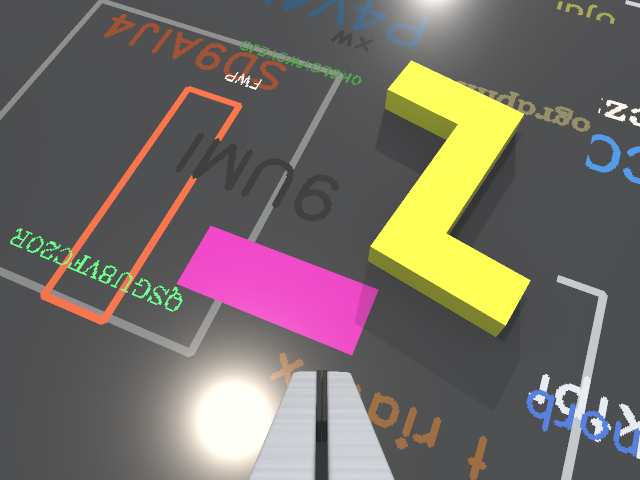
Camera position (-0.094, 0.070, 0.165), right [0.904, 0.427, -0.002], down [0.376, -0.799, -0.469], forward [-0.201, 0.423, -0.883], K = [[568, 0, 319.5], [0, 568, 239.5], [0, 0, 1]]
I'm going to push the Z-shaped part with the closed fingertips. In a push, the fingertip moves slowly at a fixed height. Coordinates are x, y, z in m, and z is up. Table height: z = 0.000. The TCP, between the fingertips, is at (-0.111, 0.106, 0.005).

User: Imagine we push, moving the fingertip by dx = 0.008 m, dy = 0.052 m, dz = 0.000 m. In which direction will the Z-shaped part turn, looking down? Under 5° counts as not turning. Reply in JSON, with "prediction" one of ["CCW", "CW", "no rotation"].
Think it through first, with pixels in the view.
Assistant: The push goes from (321, 379) to (413, 241).
In the view, it goes mostly up.
The center of mass is at (449, 184).
The push's line passes through the center of mass.
Pushing up, through the center of mass, slides it with almost no turn.
Answer: {"prediction": "no rotation"}

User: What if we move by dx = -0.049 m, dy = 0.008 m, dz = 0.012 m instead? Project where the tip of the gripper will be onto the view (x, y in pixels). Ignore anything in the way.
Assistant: (179, 270)
